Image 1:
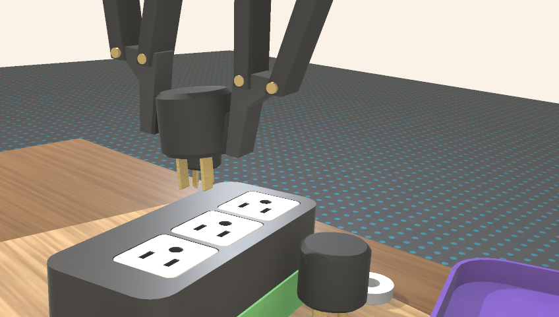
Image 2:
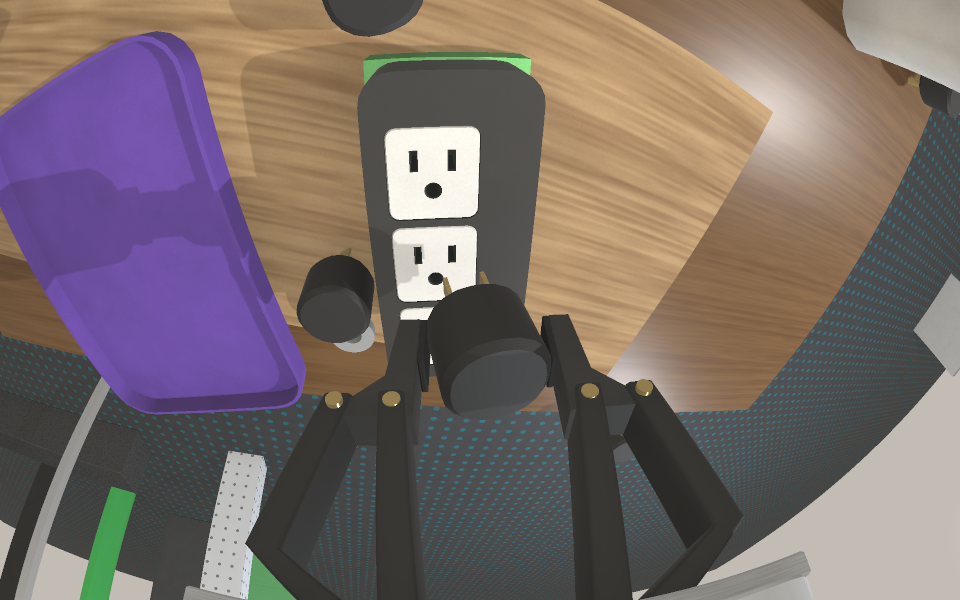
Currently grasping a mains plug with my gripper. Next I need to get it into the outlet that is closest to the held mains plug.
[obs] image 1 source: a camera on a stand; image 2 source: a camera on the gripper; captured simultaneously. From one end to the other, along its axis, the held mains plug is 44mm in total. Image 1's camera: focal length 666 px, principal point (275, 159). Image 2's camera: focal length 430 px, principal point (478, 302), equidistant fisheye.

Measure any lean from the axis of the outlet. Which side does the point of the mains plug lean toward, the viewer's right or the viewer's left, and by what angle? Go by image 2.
The viewer's left, 8°
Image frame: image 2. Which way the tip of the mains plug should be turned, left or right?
It should be turned to the right.
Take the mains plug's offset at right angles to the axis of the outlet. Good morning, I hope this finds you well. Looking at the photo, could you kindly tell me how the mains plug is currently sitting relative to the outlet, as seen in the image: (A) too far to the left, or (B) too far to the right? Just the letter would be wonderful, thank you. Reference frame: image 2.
B
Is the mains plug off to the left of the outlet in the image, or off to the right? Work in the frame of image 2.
It's off to the right.
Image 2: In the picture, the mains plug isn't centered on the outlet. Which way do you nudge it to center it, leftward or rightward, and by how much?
Leftward, 9.3 mm
